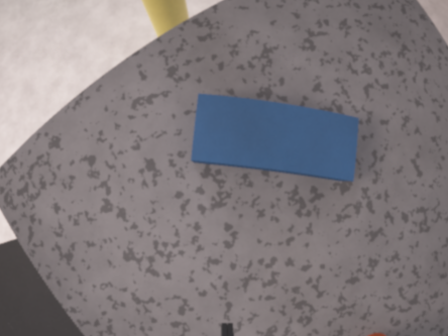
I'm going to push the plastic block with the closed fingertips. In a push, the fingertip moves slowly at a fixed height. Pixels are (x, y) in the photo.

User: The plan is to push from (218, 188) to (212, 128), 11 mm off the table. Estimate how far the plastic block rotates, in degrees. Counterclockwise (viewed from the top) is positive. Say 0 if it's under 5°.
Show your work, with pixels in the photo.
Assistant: In the photo, it goes mostly up.
The center of mass is at (275, 138).
The push's line passes left of the center of mass.
Pushing up, left of the center of mass, turns it clockwise.
Answer: -23
